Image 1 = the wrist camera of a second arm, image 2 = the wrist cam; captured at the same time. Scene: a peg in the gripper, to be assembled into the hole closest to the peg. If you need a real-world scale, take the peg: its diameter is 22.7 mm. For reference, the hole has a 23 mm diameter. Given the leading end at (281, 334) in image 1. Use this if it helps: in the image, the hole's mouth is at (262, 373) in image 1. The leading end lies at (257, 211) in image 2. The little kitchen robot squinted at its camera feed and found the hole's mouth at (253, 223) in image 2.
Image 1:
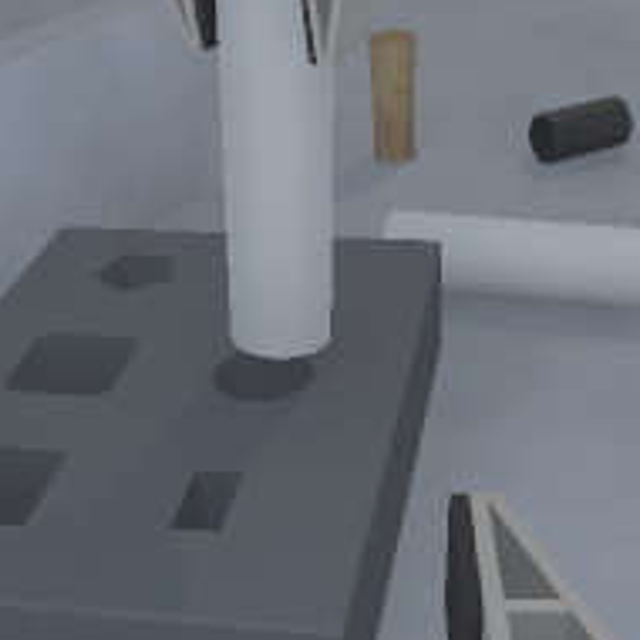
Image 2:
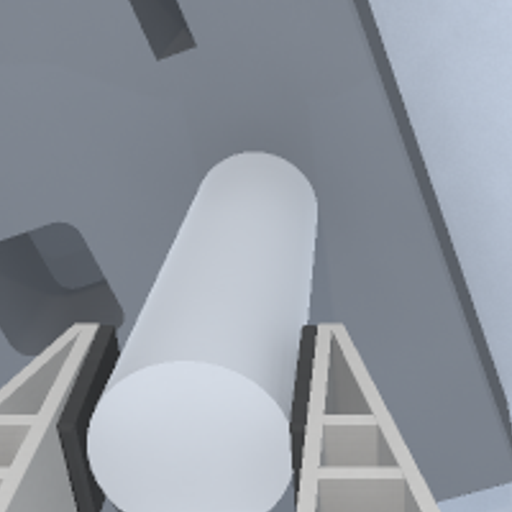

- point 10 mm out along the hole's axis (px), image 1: (258, 336)
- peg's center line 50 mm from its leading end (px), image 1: (277, 115)
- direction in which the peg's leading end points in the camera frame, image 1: [-0.03, 0.83, 0.56]
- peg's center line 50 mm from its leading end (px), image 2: (225, 326)
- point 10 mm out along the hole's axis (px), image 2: (247, 245)
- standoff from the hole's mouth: 8 mm
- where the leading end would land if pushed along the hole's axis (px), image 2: (261, 195)
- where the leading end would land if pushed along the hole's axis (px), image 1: (283, 363)
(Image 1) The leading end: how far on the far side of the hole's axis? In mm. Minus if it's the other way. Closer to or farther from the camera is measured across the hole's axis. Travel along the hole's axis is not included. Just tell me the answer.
+4
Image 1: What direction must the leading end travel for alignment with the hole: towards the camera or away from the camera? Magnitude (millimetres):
towards, 4 mm
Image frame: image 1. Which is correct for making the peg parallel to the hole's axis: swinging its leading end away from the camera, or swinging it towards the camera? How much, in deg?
away, 2.5 degrees
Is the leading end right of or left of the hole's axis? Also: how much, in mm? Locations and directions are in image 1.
right, 5 mm
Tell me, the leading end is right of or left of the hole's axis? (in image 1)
right
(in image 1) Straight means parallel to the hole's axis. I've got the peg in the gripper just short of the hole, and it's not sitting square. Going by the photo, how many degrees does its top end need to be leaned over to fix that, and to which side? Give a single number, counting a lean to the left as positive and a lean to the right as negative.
4.0°
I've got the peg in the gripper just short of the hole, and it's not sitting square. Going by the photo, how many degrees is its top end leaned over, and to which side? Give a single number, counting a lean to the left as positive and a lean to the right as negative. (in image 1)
-4.0°
